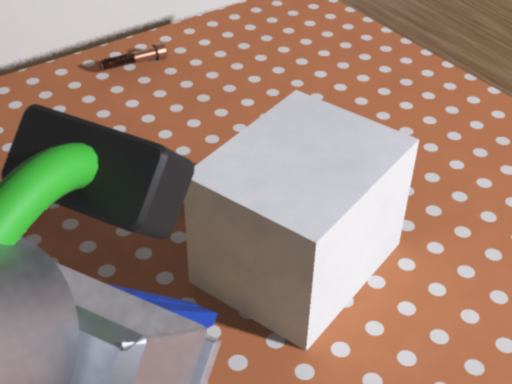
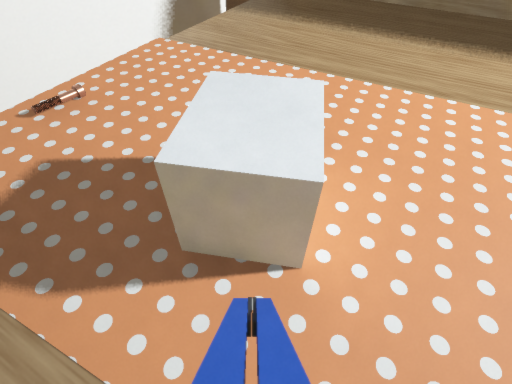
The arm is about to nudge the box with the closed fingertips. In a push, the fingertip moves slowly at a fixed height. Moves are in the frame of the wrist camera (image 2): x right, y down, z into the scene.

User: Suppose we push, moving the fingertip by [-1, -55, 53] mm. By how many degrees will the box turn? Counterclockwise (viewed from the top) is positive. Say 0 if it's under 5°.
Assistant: 0

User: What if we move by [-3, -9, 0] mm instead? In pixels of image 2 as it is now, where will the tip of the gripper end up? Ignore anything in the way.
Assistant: [243, 281]

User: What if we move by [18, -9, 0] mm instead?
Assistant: [295, 282]

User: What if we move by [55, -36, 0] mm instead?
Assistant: [388, 215]

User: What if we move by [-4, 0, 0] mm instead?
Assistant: [242, 303]
